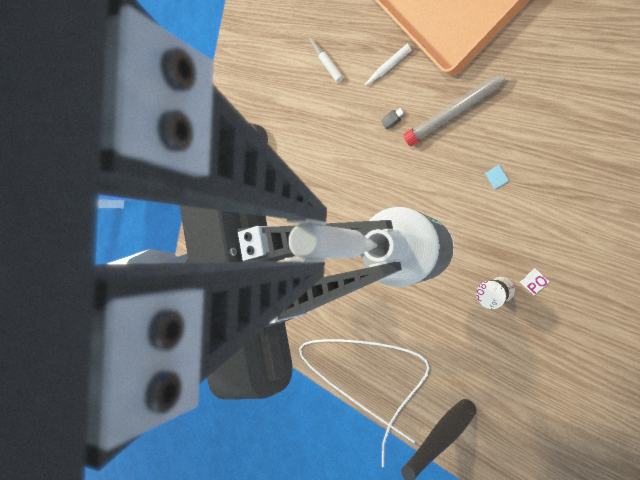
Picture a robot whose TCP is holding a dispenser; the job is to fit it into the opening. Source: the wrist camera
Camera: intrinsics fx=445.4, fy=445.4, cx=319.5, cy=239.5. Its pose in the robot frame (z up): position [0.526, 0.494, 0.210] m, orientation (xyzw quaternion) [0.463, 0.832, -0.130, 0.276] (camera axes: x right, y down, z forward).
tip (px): (375, 245)
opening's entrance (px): (377, 245)
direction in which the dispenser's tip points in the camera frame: [0.40, 0.03, 0.92]
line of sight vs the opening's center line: 16.0°
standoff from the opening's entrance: 9 mm
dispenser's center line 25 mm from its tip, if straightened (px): (357, 244)
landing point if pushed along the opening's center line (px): (381, 245)
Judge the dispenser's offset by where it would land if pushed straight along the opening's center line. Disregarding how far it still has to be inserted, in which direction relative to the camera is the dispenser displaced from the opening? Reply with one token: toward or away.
toward
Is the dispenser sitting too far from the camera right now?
No
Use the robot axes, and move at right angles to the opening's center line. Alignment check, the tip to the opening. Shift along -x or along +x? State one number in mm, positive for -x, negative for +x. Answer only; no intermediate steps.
-1
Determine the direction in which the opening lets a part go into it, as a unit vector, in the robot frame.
[0.17, -0.14, -0.98]
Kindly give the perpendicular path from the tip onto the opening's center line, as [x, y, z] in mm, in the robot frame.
[0.8, -1.4, 0.4]
